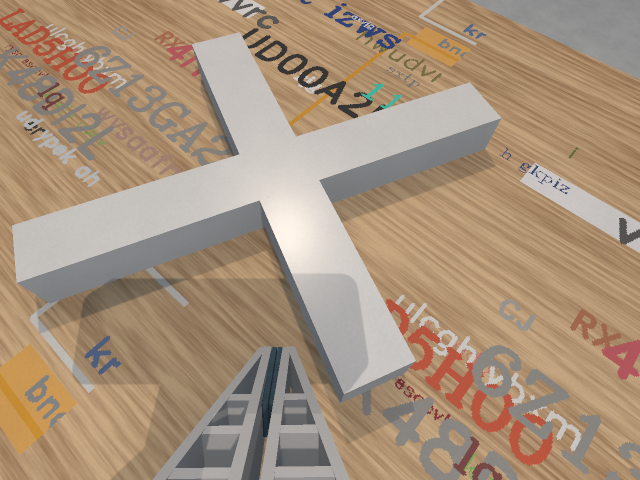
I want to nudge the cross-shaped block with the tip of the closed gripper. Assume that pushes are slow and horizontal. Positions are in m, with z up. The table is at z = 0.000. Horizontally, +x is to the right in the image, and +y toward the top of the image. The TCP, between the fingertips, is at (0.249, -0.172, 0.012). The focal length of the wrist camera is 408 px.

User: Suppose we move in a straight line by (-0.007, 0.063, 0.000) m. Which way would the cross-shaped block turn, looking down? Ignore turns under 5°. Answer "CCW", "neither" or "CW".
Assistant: neither
